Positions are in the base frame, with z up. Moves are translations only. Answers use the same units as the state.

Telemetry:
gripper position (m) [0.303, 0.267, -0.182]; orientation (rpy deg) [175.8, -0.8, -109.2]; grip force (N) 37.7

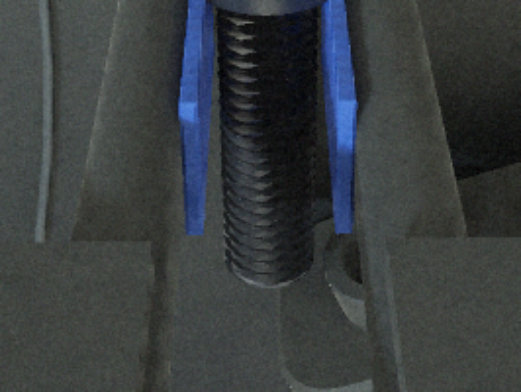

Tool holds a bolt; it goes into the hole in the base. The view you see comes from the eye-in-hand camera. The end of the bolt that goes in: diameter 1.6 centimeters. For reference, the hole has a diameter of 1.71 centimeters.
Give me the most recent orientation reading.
[175.8, -0.8, -109.2]
